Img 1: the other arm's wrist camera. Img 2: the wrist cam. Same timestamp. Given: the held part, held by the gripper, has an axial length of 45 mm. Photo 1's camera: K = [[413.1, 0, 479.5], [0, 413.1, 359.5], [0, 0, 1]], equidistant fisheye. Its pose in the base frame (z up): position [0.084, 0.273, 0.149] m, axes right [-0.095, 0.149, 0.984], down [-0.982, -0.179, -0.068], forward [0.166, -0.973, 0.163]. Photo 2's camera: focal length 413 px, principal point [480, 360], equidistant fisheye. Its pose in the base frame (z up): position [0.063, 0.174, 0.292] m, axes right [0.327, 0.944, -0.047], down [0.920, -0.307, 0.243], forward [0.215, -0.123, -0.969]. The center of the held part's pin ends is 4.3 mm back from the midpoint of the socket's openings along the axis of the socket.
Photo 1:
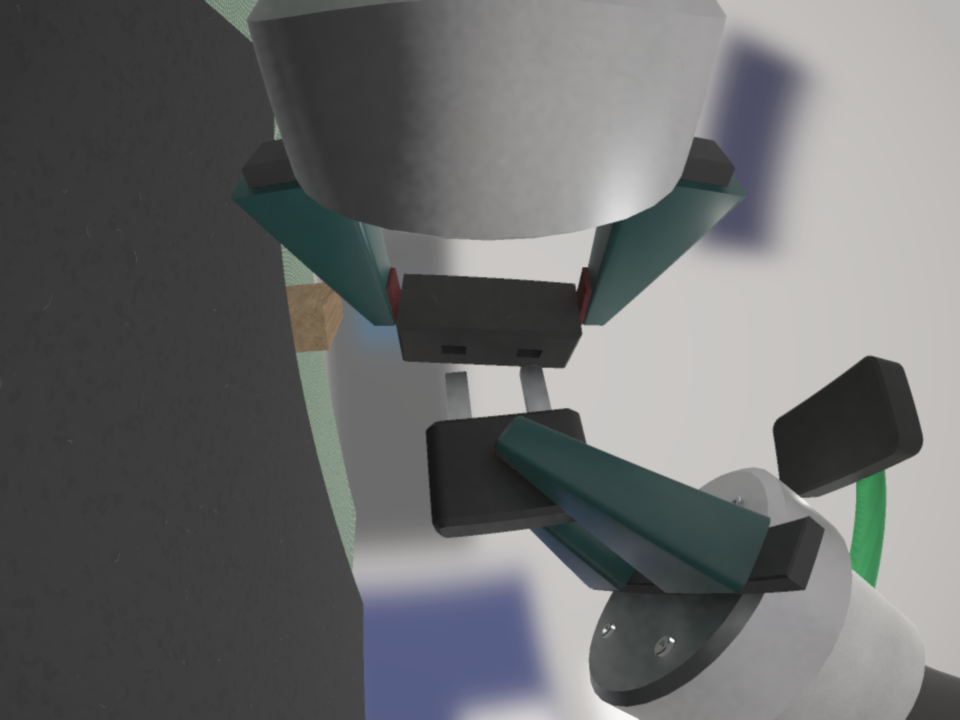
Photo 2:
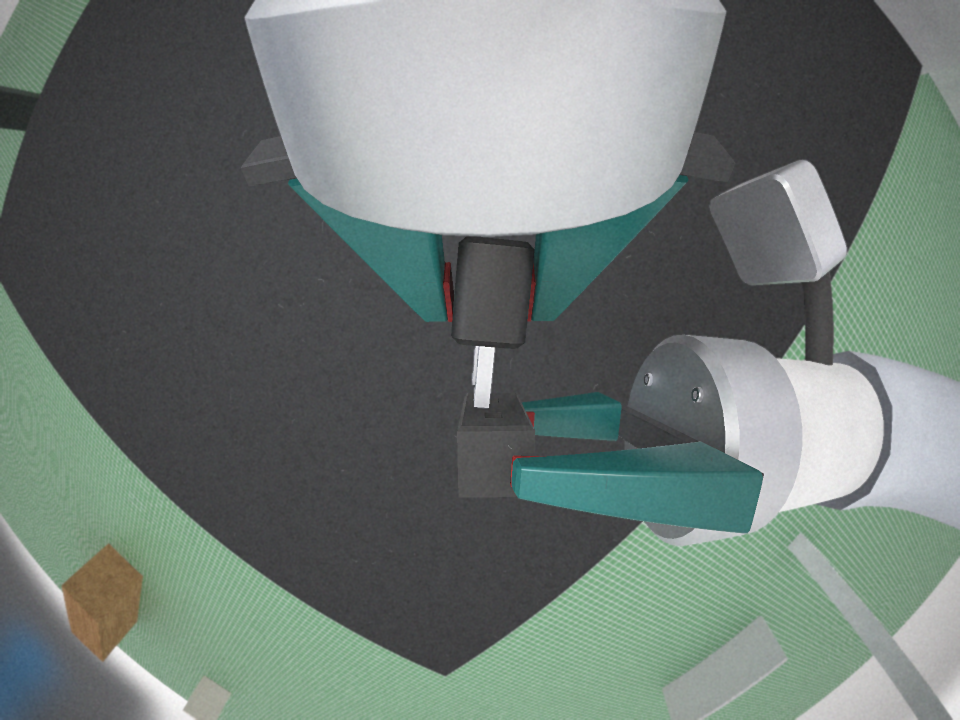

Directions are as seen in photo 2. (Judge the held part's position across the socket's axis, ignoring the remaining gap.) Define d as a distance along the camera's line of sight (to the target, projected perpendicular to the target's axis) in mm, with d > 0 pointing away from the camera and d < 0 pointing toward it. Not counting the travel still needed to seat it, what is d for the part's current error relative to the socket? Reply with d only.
-0.9
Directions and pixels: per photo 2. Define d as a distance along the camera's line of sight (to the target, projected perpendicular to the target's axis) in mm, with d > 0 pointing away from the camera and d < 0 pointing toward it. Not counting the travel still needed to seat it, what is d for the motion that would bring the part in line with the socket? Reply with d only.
0.9
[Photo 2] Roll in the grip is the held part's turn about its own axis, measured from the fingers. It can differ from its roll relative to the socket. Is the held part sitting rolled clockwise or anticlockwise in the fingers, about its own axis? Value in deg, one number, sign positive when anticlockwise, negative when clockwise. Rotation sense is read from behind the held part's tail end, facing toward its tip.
+3.5
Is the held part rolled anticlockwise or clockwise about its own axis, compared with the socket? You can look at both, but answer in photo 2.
Anticlockwise
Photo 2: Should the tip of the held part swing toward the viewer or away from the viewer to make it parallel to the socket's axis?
Toward
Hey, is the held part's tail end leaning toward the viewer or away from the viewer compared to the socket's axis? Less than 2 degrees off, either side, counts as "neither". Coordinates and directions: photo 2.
Toward
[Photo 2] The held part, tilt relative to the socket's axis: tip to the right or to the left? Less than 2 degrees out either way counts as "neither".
Left
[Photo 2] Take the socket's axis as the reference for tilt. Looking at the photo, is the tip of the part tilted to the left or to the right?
To the left.
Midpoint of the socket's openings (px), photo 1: [491, 351]
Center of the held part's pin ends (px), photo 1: [493, 371]
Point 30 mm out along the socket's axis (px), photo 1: [491, 452]
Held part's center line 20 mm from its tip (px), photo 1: [502, 433]
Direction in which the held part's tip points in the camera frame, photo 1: [-0.11, -0.83, 0.55]
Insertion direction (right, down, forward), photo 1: [0.02, -0.88, 0.48]
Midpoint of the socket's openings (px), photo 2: [492, 407]
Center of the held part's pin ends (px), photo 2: [479, 393]
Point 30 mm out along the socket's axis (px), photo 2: [491, 309]
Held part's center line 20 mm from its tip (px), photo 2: [485, 329]
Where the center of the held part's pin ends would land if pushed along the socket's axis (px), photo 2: [479, 407]
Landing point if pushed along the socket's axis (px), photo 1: [493, 358]
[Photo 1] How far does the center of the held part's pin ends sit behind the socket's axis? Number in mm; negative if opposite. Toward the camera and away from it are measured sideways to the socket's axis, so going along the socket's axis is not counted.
+4.0
